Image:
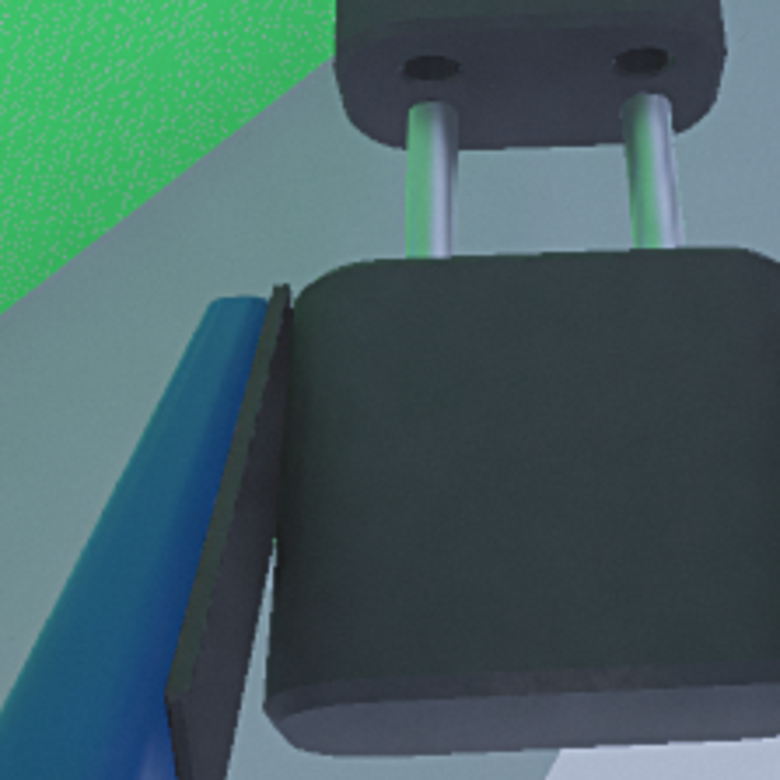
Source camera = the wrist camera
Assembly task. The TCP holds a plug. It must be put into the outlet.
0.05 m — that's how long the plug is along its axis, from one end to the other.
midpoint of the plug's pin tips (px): (539, 106)
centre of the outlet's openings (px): (537, 67)
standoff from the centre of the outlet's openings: 2.8 mm
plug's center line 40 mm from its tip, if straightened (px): (560, 587)
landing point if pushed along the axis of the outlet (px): (537, 78)
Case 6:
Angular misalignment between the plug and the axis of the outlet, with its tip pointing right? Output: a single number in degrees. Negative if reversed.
0
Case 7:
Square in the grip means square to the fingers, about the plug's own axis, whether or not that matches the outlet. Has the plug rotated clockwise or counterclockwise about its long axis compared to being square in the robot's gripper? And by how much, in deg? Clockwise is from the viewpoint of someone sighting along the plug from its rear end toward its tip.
0°
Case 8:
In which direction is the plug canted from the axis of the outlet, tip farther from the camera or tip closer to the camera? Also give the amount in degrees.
farther, 7°
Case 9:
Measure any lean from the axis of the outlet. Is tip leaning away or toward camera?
away
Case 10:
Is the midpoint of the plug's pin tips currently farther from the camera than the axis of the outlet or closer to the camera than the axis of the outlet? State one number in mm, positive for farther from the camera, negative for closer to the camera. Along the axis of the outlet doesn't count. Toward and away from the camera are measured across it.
2.1
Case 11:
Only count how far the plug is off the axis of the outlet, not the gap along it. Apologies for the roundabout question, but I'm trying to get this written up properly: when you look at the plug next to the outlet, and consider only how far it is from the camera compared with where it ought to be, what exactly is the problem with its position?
It's too far from the camera
